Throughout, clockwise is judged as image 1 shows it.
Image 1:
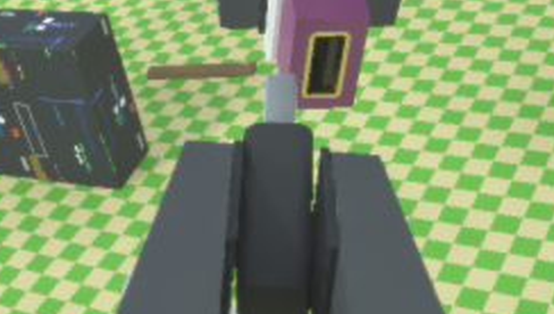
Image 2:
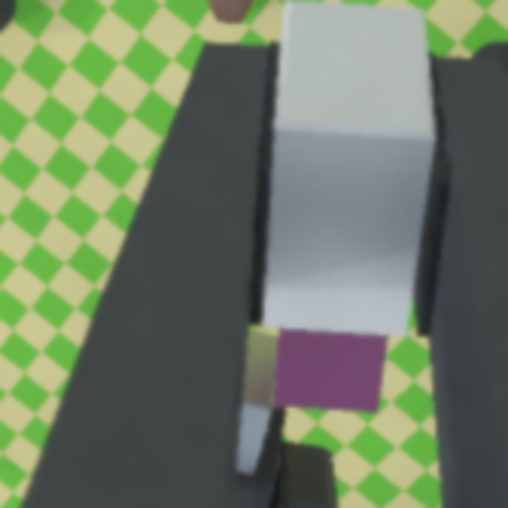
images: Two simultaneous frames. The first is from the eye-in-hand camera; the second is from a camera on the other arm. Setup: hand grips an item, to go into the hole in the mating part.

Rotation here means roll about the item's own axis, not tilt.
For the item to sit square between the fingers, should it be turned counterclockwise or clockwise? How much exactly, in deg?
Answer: Clockwise, 5 deg
